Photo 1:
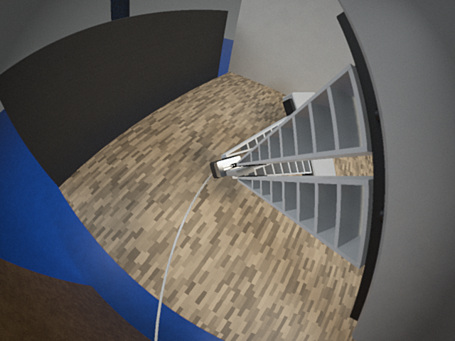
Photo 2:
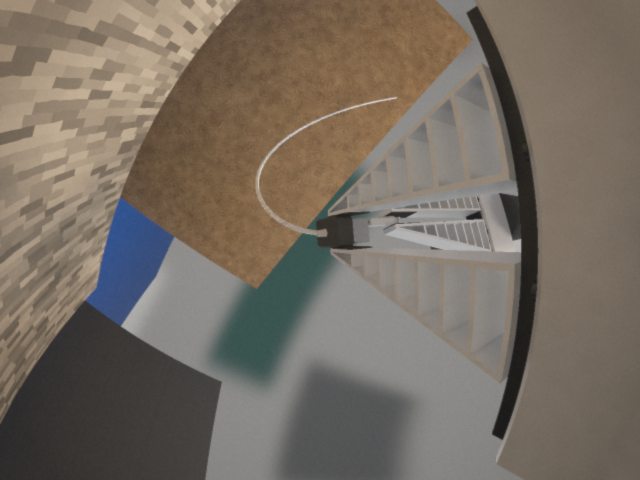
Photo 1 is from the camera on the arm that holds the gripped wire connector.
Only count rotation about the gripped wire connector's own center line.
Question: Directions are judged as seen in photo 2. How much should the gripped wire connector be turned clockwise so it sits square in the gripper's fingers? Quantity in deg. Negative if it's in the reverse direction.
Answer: -13

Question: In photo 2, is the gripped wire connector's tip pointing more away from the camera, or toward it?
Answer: Toward

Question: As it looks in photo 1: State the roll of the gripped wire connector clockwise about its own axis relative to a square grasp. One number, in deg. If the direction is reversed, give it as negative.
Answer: -13

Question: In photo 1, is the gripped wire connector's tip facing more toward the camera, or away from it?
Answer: Away
